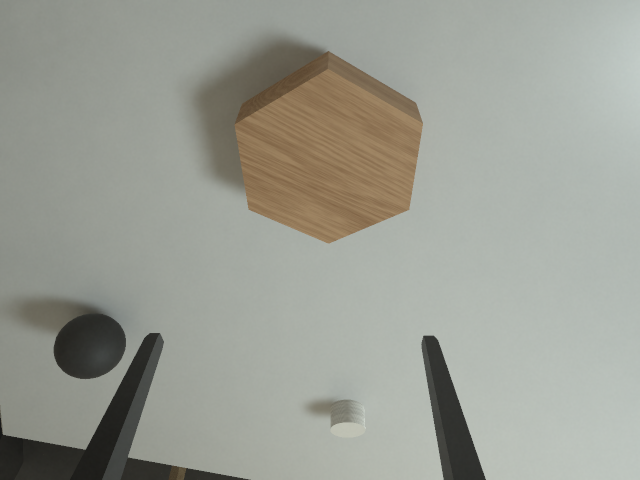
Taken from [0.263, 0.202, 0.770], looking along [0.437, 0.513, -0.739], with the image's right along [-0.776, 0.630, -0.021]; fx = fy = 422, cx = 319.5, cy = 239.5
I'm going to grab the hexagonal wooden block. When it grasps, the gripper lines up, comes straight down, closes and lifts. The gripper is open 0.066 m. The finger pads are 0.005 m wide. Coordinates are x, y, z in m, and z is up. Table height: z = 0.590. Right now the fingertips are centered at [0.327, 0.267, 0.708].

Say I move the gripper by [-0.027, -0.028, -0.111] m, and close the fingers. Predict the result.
The fingers miss it, and close on air.

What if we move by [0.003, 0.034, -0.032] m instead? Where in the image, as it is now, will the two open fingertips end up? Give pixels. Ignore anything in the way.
[261, 307] and [447, 309]
